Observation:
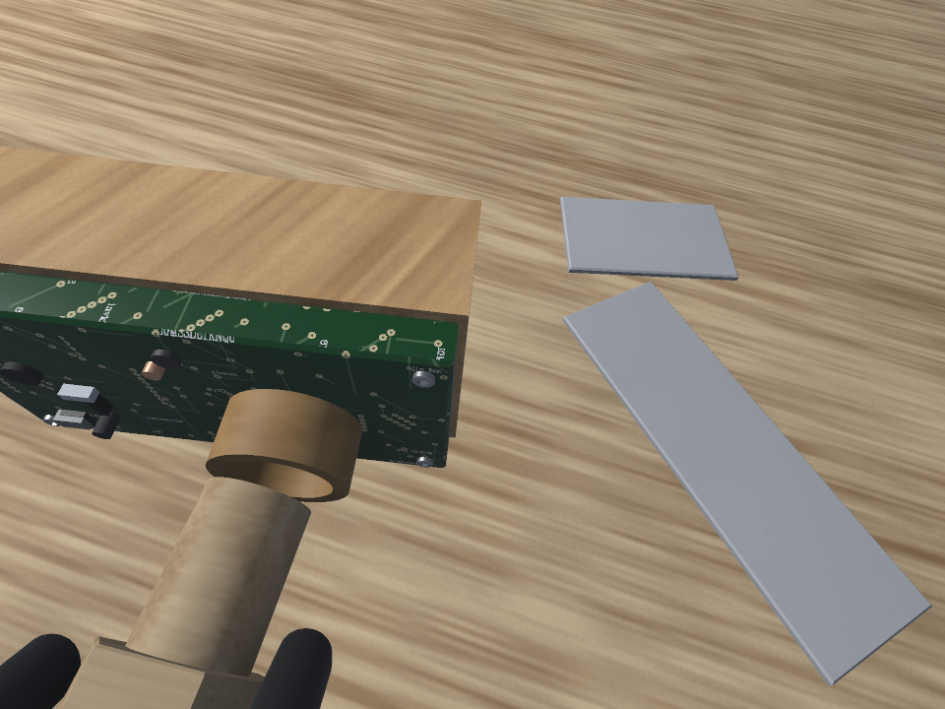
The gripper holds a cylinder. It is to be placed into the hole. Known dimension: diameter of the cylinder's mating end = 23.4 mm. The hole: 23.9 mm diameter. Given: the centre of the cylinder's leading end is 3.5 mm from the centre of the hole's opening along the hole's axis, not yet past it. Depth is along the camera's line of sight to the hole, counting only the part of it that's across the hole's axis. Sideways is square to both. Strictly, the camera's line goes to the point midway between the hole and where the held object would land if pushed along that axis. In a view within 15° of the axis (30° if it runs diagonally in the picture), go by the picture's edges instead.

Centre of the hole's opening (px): (279, 480)
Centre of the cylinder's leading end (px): (260, 497)
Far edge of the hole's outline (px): (274, 494)
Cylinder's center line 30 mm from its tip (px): (195, 647)
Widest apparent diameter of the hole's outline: 111 px
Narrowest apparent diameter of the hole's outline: 30 px
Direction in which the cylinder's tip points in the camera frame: [0.22, -0.82, 0.52]
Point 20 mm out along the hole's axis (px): (251, 576)
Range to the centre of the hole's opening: 12.8 cm
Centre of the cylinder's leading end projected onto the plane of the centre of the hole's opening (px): (265, 482)
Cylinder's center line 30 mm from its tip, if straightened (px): (213, 651)

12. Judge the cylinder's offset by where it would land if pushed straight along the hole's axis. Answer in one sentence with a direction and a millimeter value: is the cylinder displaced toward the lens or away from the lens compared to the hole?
It is displaced 3.5 mm away from the lens.

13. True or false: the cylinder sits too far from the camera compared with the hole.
True
